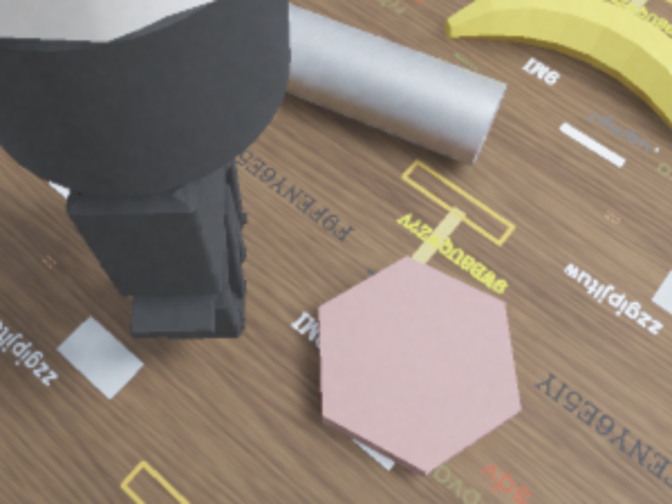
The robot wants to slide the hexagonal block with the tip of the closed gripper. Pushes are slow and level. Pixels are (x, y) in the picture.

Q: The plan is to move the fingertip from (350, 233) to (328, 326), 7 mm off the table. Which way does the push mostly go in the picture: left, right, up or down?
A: down

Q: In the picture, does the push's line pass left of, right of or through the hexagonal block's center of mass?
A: Left of it

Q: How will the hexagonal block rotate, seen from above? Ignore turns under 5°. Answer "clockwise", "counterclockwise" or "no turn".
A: counterclockwise
